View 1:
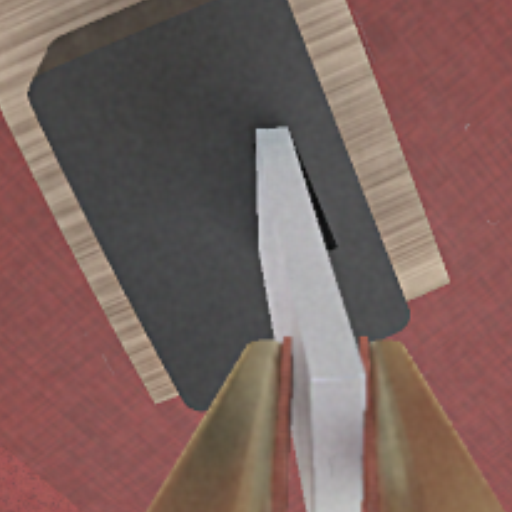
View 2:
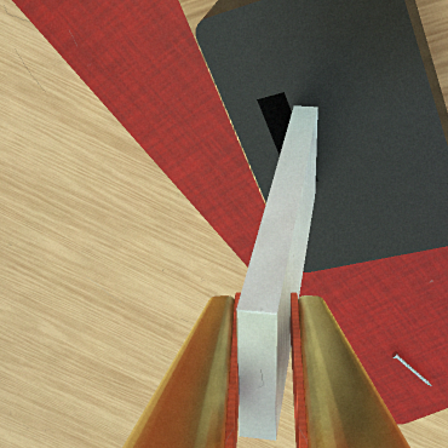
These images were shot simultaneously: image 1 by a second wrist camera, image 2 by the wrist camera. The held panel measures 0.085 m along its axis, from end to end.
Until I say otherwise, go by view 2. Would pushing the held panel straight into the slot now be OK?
No. Swing the held panel's rear end 3 deg farther from the camera, pivoting on its tip. Turn it 20 deg counterclockwise, as seen from its rear end. Shift the held panel 5 mm left and 1 mm closer to the camera. Then push it straight in.
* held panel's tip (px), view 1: (272, 190)
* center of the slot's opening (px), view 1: (296, 197)
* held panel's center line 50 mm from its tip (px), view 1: (303, 319)
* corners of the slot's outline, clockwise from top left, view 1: (251, 144), (288, 129), (338, 247), (302, 262)
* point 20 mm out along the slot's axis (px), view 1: (312, 236)
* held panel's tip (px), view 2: (304, 151)
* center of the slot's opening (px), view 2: (288, 141)
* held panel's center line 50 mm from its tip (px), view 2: (283, 255)
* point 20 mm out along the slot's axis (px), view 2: (276, 178)
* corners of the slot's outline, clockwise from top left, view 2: (256, 99), (284, 91), (318, 180), (291, 187)
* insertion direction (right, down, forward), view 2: [0.18, -0.45, 0.88]
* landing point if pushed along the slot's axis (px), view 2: (305, 149)
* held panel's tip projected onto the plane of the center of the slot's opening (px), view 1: (272, 188)
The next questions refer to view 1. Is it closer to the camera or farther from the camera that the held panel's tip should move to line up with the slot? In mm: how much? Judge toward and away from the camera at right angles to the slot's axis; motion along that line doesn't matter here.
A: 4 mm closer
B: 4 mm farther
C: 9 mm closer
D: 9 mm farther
B
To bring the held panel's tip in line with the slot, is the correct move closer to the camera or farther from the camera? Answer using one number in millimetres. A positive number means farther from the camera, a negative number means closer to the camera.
4
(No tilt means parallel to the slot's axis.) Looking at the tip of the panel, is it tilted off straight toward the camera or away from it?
Toward
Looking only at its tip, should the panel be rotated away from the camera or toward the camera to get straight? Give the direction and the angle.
Away from the camera, 2°
